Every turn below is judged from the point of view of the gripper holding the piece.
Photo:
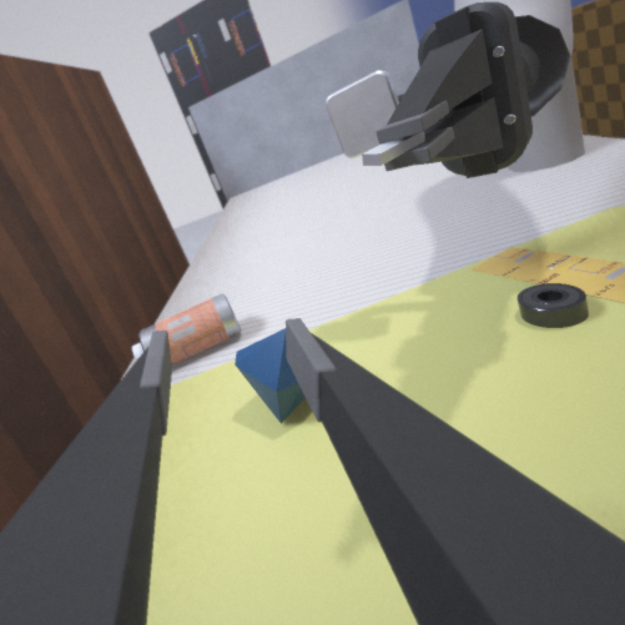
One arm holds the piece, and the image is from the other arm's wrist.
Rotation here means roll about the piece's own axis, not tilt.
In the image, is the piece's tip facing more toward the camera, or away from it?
toward
